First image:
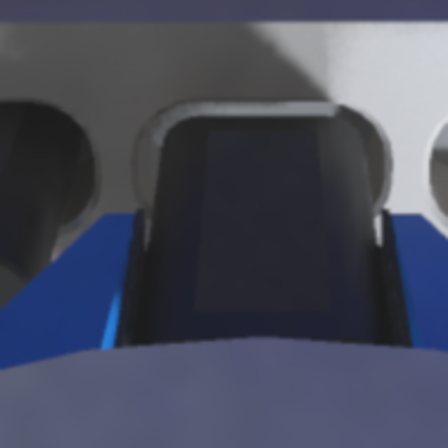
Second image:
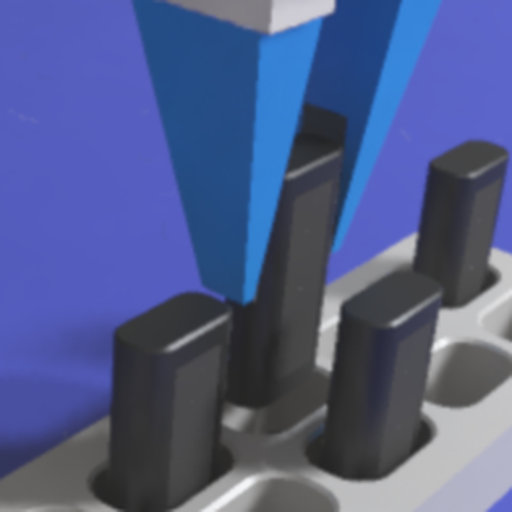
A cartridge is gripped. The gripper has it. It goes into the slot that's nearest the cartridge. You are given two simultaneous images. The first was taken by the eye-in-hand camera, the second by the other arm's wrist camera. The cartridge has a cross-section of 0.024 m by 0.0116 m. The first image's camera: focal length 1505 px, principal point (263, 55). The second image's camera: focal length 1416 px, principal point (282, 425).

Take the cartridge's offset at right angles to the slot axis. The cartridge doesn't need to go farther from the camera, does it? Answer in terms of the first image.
Yes, it does.
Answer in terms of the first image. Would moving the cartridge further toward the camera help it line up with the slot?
No
